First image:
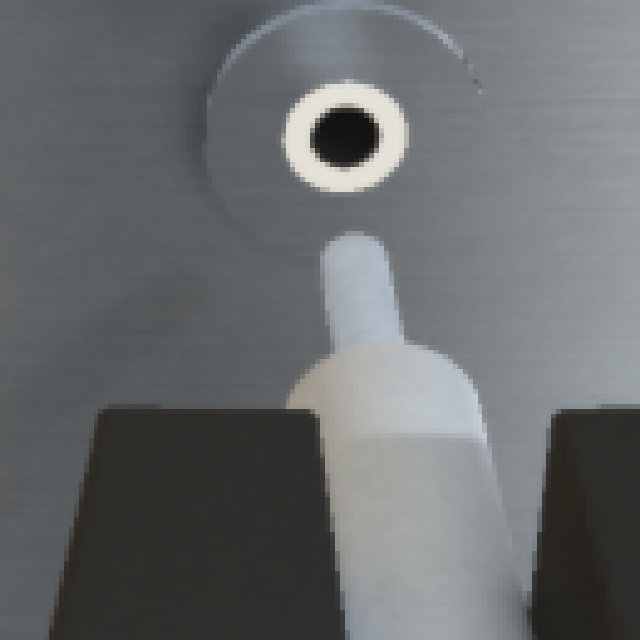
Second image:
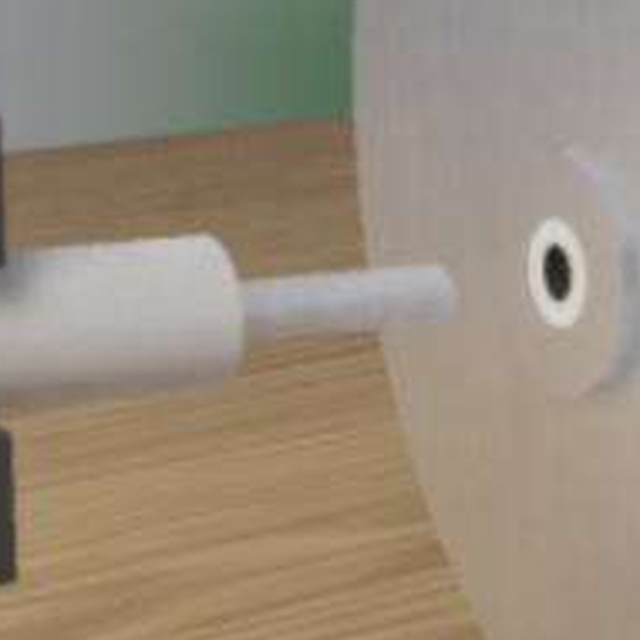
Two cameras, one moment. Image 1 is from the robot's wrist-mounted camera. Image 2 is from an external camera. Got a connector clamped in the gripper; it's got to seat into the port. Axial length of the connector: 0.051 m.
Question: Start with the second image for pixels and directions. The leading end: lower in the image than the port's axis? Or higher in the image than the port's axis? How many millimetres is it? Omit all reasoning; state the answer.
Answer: 0.7 mm lower

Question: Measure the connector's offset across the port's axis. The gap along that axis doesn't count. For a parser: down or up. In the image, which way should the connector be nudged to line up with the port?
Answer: up

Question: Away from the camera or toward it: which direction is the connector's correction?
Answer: Away from the camera.

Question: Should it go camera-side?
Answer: No.
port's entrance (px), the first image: [345, 137]
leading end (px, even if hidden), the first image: [352, 258]
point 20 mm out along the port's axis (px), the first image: [375, 300]
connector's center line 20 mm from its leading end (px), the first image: [385, 446]
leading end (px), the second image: [445, 292]
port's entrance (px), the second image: [557, 273]
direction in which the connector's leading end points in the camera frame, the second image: [0.94, -0.05, 0.35]
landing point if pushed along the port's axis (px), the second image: [577, 280]
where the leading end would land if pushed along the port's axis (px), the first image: [338, 175]

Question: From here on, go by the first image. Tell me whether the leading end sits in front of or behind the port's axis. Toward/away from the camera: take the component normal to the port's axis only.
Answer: behind

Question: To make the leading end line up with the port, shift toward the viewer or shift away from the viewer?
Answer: toward
